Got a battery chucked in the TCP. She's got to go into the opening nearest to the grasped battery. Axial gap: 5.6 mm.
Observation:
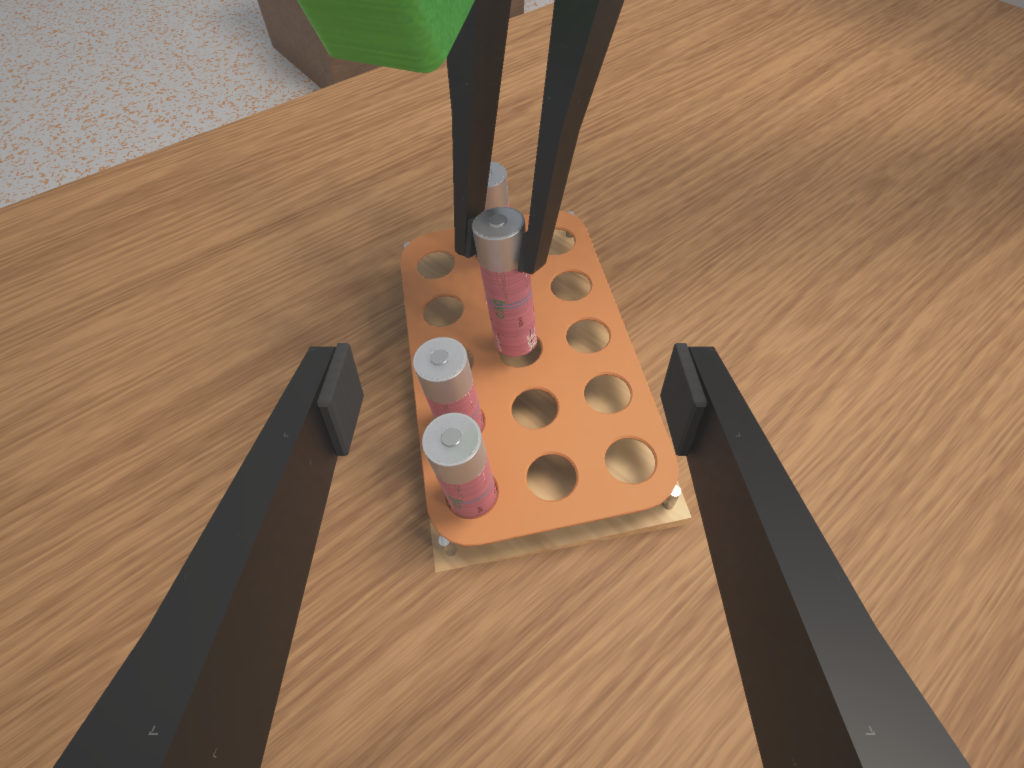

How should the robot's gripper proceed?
Tilt the battery's back end 5.0° closer to the camera, pivoting on its tip. Move the battery 1.4 mm right and 0.7 mm closer to the camera. Then slide it straight in.
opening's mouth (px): (519, 348)
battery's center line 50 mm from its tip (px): (504, 262)
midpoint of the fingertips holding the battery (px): (500, 260)
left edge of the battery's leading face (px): (495, 343)
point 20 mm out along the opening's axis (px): (517, 323)
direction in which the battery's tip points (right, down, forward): [0.11, 0.60, 0.79]
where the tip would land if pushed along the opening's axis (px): (516, 347)
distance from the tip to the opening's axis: 1.5 mm
